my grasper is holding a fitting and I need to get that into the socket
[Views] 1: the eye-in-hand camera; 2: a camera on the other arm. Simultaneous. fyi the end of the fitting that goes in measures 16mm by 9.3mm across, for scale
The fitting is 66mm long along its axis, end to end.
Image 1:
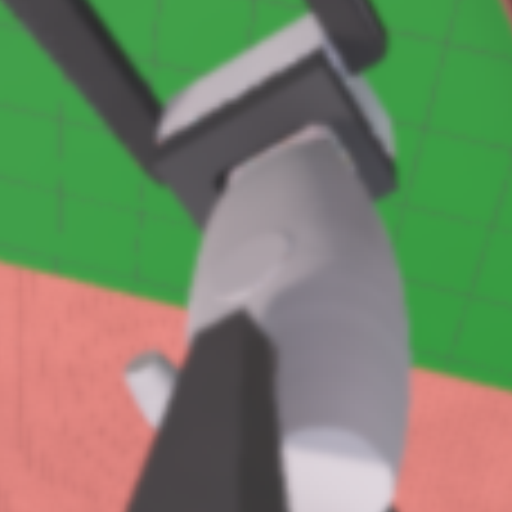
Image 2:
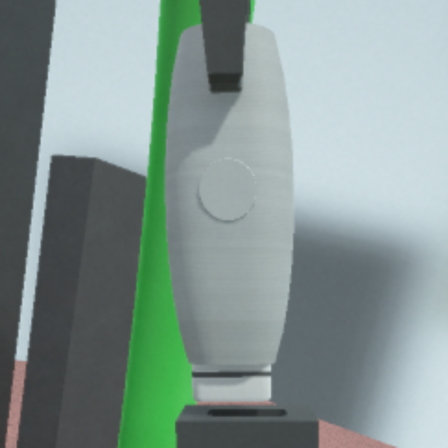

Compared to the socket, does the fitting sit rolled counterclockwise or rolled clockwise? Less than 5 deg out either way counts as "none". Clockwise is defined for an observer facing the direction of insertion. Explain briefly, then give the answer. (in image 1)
Across its tip, its midline runs from [245, 197] to [339, 145]
Matched to the socket, that would run from [245, 197] to [338, 145]
So it's rolled about 0°
Answer: none
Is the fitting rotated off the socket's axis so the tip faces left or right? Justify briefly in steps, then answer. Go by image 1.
Tip at [291, 171]
50 mm back along its center line: [298, 394]
If it were straight, that would be at [285, 381]
The difference has a component of 13.9 px right
At about 9.43 px/mm, that's 13.9 / 9.43 = 1.5 mm
Its tail end leans asin(1.5 / 50) = 2° that way, so its tip points left
Answer: left
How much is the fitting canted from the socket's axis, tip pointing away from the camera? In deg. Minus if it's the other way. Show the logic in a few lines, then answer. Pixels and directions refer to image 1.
If it were straight, the fitting would be seen about 26° from end-on
It's seen about 28° from end-on
Its tail end leans 28 - 26 = 2° farther from the camera, so its tip points closer to the camera
Answer: -2
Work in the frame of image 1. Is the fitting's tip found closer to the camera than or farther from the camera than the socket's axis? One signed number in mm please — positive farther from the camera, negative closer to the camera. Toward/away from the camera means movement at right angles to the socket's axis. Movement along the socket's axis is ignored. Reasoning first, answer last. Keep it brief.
Image 1: tip at [291, 171], socket at [276, 177]
Image 2: tip at [232, 399], socket at [247, 412]
Let g be the gap along the axis, d the offset away from image 1's camera, and s the offset to the right in image 1
s ≈ 2.1 mm
In image 1 it looks -1.0 mm out along the axis: 0.44 g + 0.9 d - 0.01 s = -1.0
In image 2 it looks 2.7 mm out along the axis: 0.99 g + 0.13 d + 0.09 s = 2.7
Solving: g = 2.9 mm, d = -2.5 mm
Answer: -2.5
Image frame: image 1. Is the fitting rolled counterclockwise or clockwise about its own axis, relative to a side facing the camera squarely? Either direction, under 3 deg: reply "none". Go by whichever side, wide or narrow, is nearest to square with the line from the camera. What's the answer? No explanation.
counterclockwise
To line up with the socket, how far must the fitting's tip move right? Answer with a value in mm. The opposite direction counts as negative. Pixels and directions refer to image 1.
-2.1
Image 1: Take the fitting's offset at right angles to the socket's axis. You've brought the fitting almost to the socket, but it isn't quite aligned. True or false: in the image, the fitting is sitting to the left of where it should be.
False
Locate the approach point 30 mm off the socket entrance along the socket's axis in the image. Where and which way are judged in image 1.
[270, 288]
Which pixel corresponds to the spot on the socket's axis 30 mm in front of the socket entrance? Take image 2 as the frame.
[247, 261]
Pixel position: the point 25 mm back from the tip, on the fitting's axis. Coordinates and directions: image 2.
[230, 272]
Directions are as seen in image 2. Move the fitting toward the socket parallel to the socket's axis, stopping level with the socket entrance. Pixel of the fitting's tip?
[232, 413]
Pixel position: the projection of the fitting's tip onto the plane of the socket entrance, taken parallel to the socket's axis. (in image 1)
[291, 162]
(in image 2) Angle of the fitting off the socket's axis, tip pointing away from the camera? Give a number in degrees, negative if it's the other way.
-2
